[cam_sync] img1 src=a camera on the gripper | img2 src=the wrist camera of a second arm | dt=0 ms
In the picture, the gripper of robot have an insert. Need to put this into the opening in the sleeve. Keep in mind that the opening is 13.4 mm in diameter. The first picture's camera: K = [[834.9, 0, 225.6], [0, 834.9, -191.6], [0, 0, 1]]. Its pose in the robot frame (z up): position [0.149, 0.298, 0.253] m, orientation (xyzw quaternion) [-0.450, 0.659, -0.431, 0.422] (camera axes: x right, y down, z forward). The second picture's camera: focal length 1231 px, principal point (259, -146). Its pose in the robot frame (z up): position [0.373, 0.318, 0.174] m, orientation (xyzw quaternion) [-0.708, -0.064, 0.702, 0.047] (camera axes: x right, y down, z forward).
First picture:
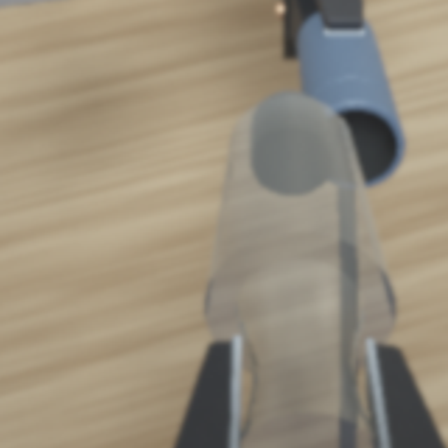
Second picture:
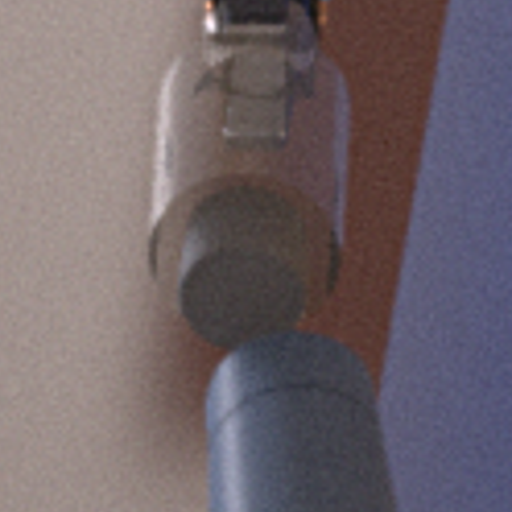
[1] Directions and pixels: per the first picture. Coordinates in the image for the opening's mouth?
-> (356, 146)
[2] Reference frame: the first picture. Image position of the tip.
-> (289, 122)
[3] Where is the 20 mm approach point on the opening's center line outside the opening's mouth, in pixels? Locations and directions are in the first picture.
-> (373, 233)
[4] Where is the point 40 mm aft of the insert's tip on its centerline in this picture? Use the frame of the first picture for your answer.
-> (302, 347)
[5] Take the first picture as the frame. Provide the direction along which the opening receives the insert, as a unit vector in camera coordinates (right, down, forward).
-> [0.04, -0.19, 0.98]
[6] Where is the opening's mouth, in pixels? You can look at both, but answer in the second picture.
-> (290, 398)
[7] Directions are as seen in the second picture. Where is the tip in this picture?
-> (241, 299)
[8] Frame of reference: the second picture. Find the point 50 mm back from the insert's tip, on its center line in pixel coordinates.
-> (257, 53)
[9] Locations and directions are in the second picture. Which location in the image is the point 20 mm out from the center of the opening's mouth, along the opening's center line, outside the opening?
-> (276, 267)
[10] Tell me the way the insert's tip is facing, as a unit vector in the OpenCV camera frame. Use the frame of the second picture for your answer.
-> [-0.03, 0.30, -0.95]
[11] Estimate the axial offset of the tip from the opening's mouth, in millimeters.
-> 0.6 mm
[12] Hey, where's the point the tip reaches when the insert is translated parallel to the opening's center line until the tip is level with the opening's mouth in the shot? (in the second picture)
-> (242, 303)
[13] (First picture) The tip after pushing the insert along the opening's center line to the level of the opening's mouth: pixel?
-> (289, 120)
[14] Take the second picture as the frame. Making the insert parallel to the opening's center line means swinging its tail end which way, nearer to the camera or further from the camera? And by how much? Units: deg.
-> 0 degrees
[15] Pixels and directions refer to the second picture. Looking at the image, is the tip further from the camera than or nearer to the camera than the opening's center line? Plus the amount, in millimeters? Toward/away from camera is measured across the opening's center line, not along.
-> Nearer, 11.1 mm
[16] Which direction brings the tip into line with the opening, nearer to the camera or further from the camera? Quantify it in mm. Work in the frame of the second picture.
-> Further, 11.1 mm
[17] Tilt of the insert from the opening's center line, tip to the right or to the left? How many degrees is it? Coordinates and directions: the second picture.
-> Left, 5 degrees
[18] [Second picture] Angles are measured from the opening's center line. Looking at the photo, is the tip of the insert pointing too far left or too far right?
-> It's pointing too far left.
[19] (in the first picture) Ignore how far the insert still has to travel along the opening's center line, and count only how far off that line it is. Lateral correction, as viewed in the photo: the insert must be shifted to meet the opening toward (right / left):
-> Right
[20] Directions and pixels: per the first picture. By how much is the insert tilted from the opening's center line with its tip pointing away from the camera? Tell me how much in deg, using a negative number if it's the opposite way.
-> -5
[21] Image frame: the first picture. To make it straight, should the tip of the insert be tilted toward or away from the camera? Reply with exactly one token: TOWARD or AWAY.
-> AWAY
